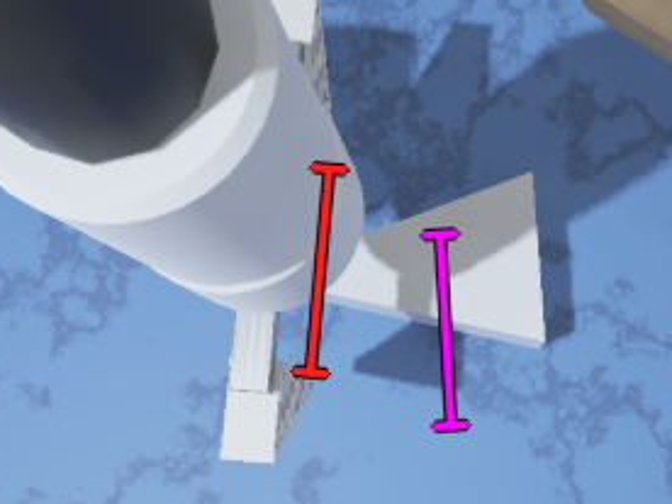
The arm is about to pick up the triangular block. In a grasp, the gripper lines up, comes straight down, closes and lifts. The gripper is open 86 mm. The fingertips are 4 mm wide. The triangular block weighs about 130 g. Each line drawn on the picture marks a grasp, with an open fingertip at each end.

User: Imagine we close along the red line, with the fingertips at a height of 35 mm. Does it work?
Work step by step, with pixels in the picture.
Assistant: Open fingertips: (310, 372) and (329, 168)
Way in: clear.
Between the pads: nothing. They close 3 mm short of it.
Answer: No.
